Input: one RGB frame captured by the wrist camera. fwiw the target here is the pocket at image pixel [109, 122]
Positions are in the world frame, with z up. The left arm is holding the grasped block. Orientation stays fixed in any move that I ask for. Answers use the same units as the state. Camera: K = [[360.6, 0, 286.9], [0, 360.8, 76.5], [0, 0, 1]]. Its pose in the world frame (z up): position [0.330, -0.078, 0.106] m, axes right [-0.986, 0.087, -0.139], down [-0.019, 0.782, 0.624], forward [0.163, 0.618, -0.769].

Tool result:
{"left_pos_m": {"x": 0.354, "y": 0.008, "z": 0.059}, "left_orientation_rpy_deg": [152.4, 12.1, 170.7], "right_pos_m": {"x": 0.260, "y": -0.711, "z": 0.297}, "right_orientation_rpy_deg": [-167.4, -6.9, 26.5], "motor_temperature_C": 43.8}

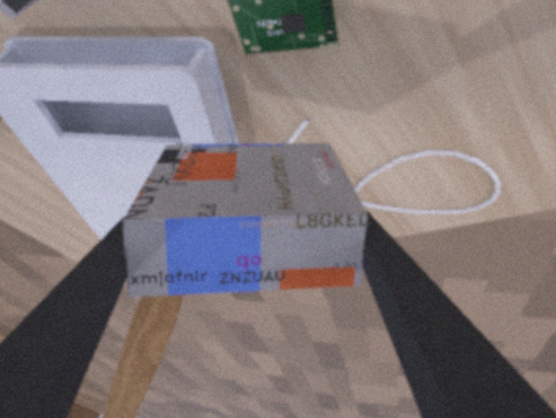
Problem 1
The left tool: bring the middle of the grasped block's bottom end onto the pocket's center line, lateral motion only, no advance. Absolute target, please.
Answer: {"x": 0.412, "y": 0.003, "z": 0.059}
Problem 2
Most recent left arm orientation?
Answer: [152.4, 12.1, 170.7]
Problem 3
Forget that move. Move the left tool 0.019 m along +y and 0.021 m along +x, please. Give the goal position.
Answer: {"x": 0.375, "y": 0.027, "z": 0.059}
